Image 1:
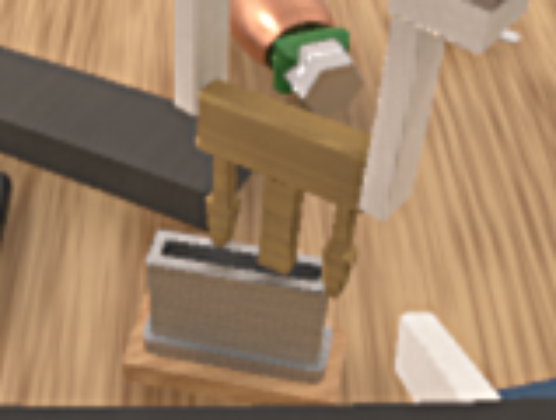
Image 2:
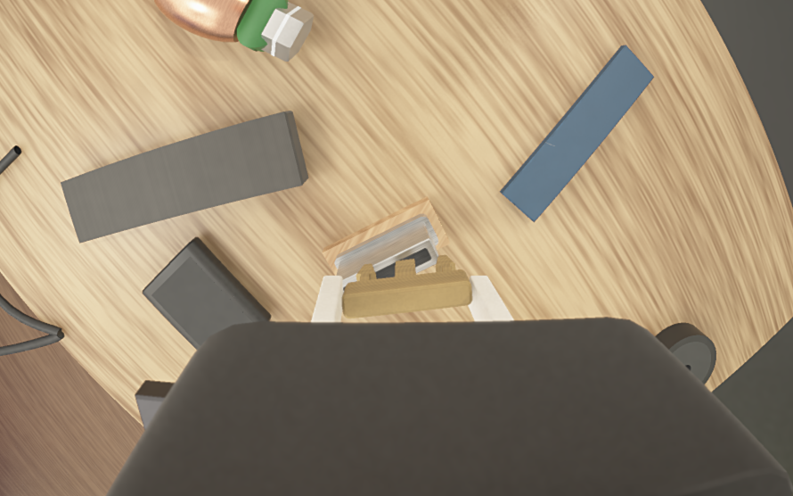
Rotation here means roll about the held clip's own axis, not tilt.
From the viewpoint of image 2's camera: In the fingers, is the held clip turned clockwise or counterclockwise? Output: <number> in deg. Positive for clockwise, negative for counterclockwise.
-8
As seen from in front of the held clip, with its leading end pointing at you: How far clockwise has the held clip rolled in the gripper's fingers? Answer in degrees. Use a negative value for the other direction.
+8
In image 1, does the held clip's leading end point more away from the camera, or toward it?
away
